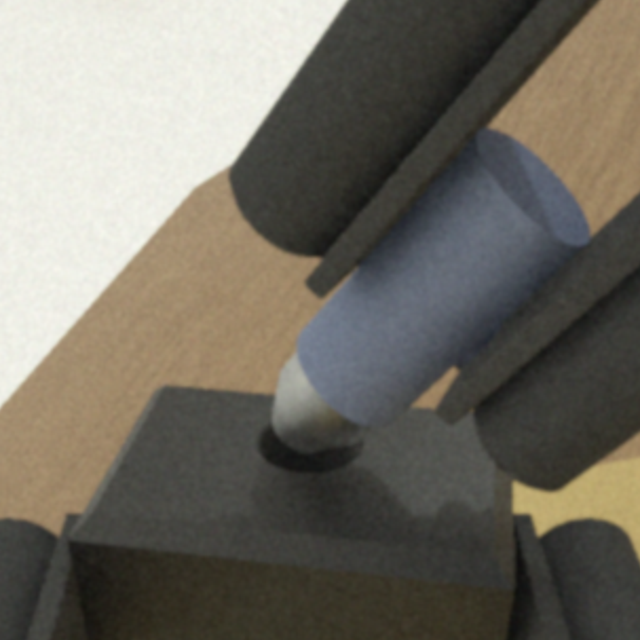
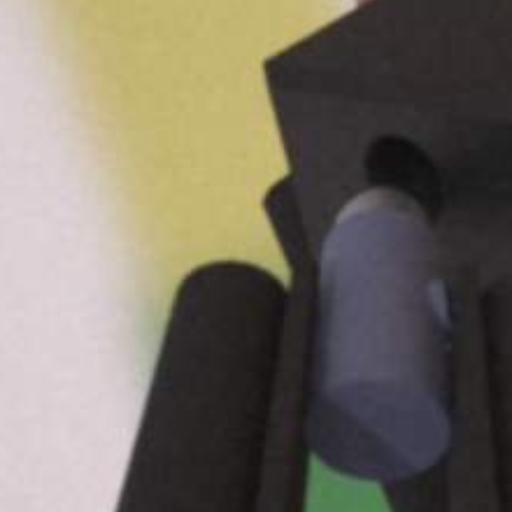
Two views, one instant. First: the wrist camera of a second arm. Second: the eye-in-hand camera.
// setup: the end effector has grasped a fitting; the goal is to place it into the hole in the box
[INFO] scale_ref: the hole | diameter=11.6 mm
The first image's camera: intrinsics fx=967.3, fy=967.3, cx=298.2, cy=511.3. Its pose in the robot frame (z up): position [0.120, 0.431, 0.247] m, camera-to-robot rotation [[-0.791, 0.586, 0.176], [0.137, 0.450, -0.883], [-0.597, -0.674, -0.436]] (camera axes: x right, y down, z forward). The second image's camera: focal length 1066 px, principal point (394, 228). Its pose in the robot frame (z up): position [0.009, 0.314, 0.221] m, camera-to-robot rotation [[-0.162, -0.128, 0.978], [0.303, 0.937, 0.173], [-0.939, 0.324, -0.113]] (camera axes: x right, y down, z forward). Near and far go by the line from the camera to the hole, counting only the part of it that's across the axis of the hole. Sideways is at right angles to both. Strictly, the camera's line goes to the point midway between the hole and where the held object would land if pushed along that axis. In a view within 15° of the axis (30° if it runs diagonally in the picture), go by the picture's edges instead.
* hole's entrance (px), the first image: (309, 442)
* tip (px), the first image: (295, 430)
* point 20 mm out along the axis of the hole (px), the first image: (311, 275)
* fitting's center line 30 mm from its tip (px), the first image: (484, 237)
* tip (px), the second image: (384, 206)
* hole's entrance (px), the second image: (403, 180)
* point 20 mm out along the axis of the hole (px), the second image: (291, 267)
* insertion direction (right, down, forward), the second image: [0.61, -0.49, 0.62]
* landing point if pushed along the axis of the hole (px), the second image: (398, 195)
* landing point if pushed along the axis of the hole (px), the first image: (295, 452)

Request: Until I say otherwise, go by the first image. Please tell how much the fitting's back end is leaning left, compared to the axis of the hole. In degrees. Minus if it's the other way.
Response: -35

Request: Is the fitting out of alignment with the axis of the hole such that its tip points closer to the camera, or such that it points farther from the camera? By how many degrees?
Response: farther, 14°

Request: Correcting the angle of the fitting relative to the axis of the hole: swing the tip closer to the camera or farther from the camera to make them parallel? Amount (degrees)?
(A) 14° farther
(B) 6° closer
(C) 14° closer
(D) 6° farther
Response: C

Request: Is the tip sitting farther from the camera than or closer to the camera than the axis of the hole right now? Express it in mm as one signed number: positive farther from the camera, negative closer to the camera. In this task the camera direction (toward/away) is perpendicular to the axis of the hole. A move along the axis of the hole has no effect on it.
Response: -2.0

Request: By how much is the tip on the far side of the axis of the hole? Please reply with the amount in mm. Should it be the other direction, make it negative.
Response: -2.0

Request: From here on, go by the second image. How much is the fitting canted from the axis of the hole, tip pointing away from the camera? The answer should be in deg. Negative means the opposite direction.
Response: 27

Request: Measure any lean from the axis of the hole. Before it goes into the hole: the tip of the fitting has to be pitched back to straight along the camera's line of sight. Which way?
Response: Toward the lens
